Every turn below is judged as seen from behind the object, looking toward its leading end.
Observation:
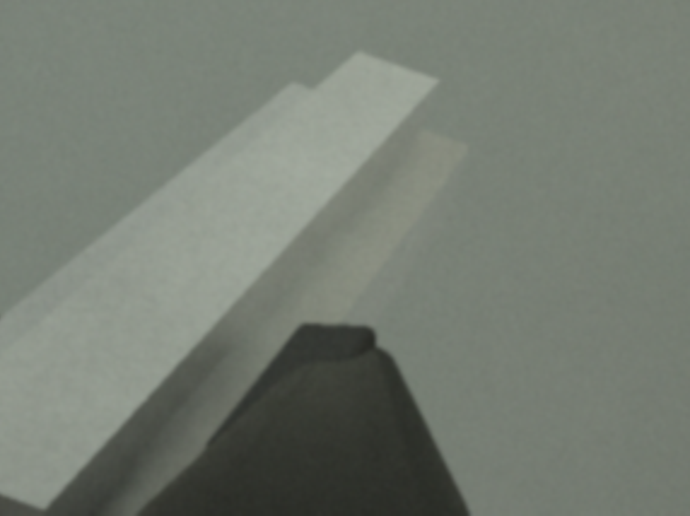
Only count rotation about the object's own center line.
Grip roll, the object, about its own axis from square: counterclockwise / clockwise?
clockwise
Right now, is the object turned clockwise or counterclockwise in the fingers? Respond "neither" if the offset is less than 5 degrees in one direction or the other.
clockwise
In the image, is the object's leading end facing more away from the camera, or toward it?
away
